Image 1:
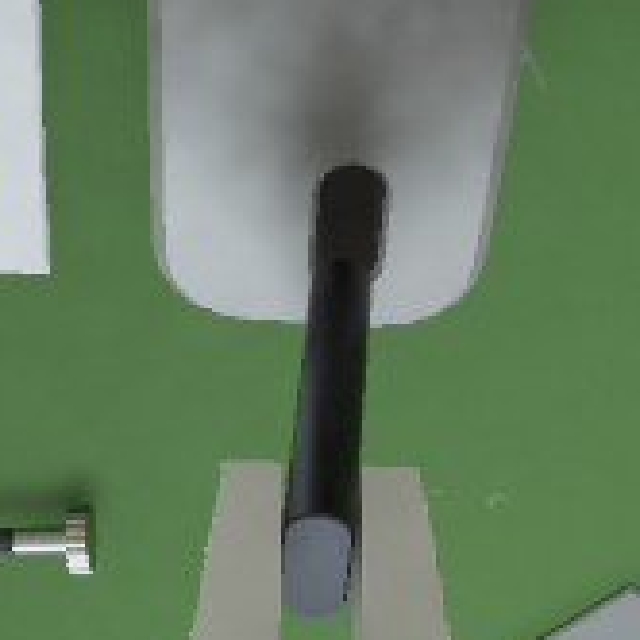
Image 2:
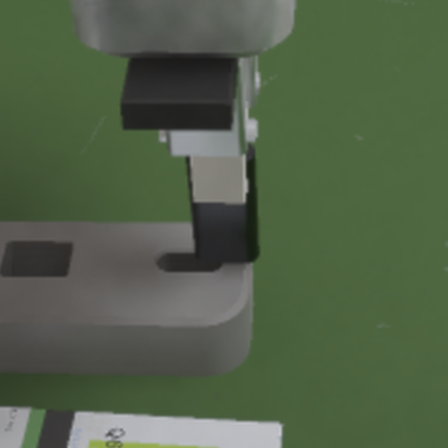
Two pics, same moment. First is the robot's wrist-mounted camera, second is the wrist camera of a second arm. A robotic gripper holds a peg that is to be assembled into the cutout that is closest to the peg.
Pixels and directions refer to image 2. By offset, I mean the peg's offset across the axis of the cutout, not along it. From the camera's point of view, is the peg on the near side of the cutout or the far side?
The near side.
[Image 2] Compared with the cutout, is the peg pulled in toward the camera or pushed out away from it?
Pulled in
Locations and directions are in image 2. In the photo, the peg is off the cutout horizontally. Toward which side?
The right side
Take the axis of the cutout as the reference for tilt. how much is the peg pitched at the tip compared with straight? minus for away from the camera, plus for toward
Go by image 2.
-4.1°
